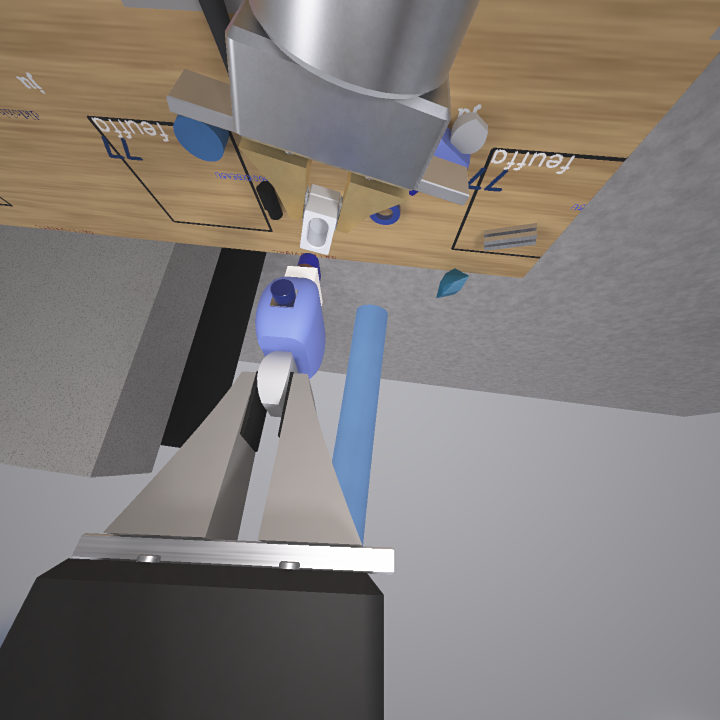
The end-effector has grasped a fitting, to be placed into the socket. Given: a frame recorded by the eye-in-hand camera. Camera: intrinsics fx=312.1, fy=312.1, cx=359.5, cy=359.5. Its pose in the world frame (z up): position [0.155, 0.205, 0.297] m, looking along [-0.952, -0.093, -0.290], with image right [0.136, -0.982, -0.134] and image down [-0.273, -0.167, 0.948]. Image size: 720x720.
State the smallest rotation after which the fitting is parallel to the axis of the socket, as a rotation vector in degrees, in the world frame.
[2, -1, 0]
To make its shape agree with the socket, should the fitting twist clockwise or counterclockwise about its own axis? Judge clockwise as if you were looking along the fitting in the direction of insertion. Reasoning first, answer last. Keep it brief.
Across its tip, its midline runs from (301, 266) to (319, 267)
Matched to the socket, that would run from (301, 264) to (319, 269)
So it's rolled about 16° counterclockwise
Answer: Clockwise
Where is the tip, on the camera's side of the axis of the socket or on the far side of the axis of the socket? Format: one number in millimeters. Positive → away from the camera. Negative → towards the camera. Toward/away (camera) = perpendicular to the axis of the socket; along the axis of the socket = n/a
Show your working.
Tip at (310, 267), socket at (317, 234)
Gap along the axis ≈ 28.0 mm
Pushed straight in, it lands at (318, 229)
Its miss has a component of 4.4 px towards the camera
Scale that way ≈ 1.47 px/mm
Offset = 4.4 / 1.47 = 3.0 mm
Answer: -3.0
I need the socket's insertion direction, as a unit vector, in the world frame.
[-0.21, 0.03, -0.98]
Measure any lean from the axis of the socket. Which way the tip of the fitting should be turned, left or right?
It should be turned to the left.
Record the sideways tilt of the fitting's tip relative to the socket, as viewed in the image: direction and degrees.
Right, 2°
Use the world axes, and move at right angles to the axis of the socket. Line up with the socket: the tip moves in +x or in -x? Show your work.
Move right ≈ 0.0 mm, along [-0.12, -0.99, -0.01]
Move away from the camera ≈ 3.0 mm, along [-0.97, 0.11, 0.21]
x: 0.0 × -0.12 + 3.0 × -0.97 = -2.9 mm
Answer: -x
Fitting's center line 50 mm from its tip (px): (289, 350)
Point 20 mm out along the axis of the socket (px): (312, 259)
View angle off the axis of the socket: 41°
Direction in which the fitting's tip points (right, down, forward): [0.10, -0.86, 0.51]
